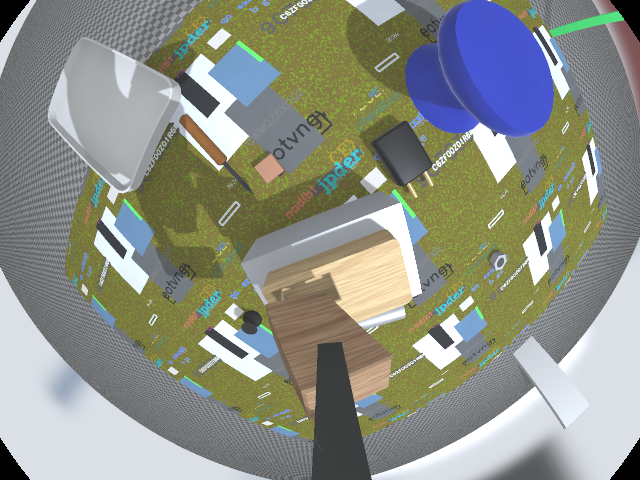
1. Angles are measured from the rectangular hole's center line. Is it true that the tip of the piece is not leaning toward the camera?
Yes
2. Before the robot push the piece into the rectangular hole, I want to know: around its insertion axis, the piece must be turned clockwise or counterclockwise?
Counterclockwise
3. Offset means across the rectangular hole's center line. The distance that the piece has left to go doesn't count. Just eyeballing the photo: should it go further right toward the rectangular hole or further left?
It should go further right.
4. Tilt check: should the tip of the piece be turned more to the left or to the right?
right
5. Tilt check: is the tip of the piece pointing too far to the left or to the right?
left
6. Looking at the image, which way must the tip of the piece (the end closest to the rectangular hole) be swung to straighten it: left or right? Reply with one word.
right
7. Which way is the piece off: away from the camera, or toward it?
away
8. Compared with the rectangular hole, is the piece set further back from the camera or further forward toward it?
Further back
